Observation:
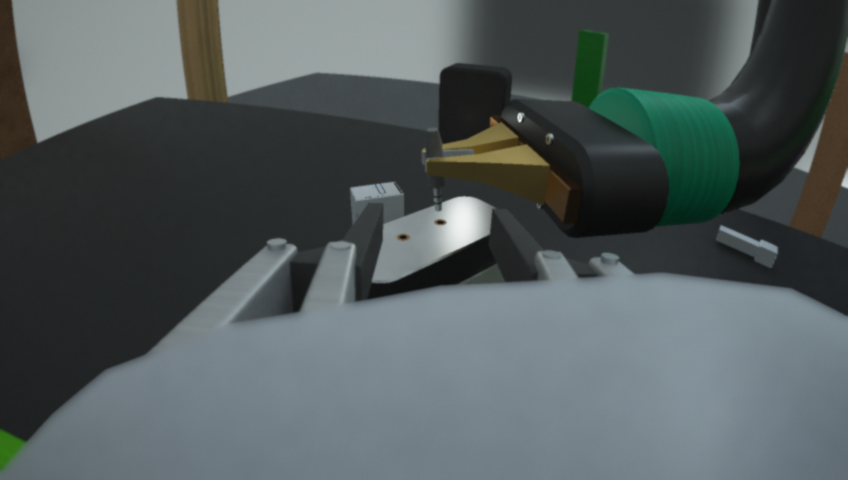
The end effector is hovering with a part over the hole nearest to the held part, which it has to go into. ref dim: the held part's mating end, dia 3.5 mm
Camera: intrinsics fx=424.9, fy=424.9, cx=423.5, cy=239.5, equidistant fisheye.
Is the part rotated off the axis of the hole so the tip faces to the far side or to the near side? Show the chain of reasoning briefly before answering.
If it were straight, the part would be seen about 62° from end-on
It's seen about 59° from end-on
Its top leans 62 - 59 = 3° to the near side, so its tip points to the far side
Answer: far side
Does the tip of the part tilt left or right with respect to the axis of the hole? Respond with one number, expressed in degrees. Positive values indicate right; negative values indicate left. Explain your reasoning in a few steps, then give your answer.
Tip at (438, 210)
30 mm back along its center line: (434, 152)
If it were straight, that would be at (440, 151)
The difference has a component of 6.2 px left
At about 2.25 px/mm, that's 6.2 / 2.25 = 2.8 mm
Its top leans asin(2.8 / 30) = 5° that way, so its tip points right
Answer: 5
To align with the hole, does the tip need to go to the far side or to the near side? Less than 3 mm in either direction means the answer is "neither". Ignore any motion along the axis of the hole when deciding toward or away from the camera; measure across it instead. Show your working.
Tip at (438, 210), hole at (440, 222)
Gap along the axis ≈ 10.7 mm
Pushed straight in, it lands at (438, 229)
Its miss has a component of 7.4 px to the near side
Scale that way ≈ 1.0 px/mm
Offset = 7.4 / 1.0 = 7.4 mm
Answer: far side
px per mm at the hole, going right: 2.0
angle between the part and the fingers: 96°
